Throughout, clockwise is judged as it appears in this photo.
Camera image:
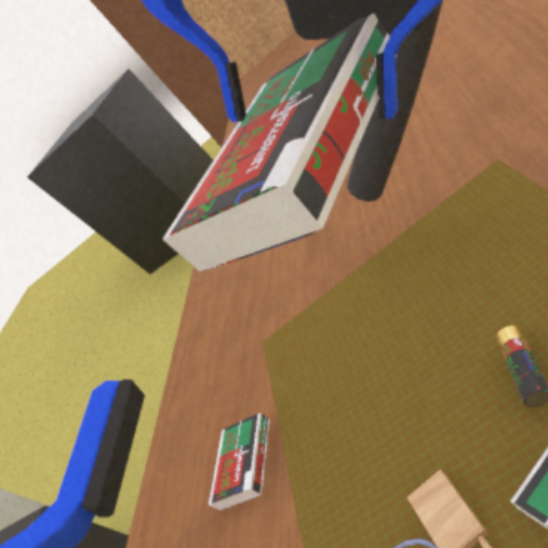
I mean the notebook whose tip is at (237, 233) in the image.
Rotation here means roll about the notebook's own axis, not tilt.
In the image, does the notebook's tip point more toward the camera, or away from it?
Toward
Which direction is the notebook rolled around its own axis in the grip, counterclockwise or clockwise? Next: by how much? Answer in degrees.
25° counterclockwise
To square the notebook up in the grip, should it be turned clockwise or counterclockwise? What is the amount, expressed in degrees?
25° clockwise
